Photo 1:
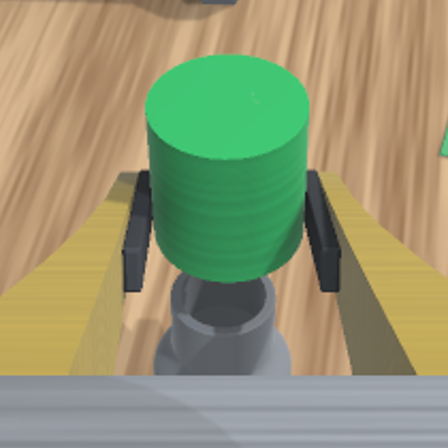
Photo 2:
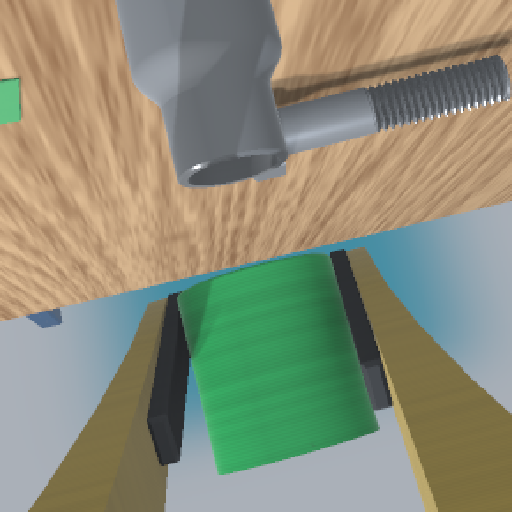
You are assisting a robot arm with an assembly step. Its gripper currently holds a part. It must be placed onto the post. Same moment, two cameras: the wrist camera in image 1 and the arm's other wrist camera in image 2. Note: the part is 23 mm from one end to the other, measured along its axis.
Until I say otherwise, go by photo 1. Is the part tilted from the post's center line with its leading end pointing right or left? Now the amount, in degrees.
1.1° right
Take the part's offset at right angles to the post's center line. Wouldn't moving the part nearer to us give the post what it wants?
No
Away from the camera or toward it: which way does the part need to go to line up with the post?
away
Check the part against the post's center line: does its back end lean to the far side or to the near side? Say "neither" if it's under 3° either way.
neither
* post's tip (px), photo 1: (223, 294)
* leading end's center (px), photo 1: (228, 228)
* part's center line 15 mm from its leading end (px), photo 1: (227, 150)
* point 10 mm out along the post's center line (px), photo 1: (223, 249)
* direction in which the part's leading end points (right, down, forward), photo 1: [0.02, 0.72, 0.69]
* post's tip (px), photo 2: (233, 170)
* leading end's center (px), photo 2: (253, 276)
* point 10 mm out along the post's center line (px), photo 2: (250, 239)
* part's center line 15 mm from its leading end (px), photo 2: (282, 387)
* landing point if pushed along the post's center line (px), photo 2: (228, 170)
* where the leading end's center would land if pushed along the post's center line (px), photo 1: (228, 297)
